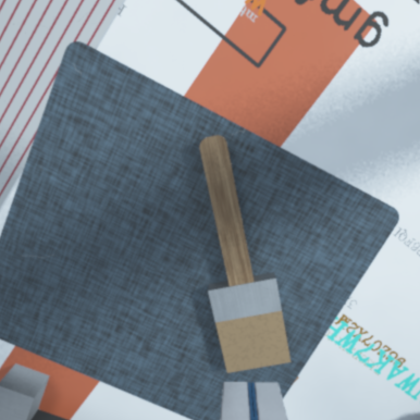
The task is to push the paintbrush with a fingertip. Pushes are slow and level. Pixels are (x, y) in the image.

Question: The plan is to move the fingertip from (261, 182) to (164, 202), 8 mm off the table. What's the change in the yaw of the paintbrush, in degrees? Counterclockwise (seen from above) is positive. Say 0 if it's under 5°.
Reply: 33
